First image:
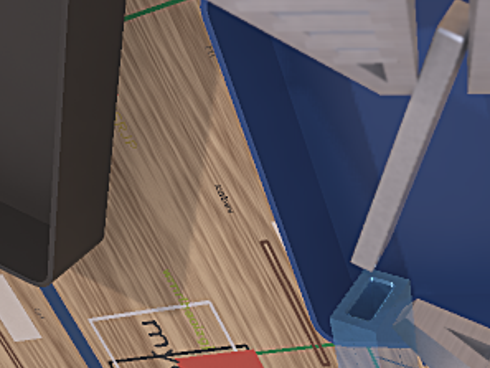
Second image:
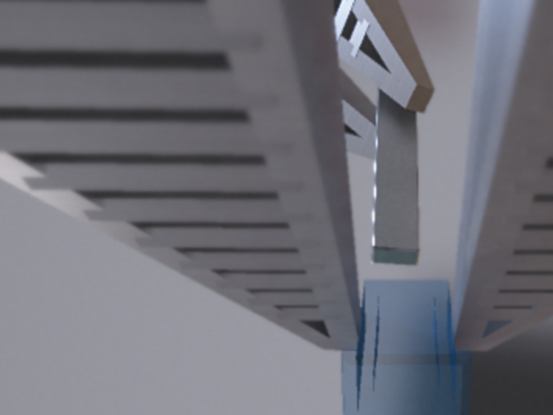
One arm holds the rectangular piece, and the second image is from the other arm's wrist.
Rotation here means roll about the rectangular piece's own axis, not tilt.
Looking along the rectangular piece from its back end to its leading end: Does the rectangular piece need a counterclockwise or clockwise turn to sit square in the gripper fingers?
counterclockwise

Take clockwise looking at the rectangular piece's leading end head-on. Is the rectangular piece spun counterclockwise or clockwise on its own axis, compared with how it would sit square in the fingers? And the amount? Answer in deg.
20 degrees counterclockwise

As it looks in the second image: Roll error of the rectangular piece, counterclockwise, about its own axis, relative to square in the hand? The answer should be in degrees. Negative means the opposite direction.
20
